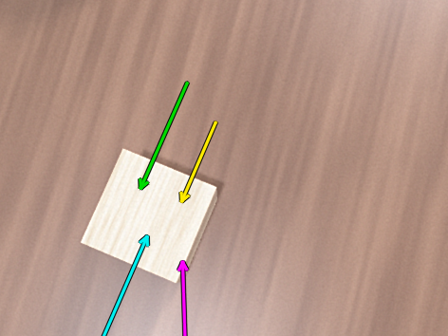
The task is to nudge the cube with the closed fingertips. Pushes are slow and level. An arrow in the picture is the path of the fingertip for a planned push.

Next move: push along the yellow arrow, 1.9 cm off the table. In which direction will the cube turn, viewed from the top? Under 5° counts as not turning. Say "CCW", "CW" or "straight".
CW
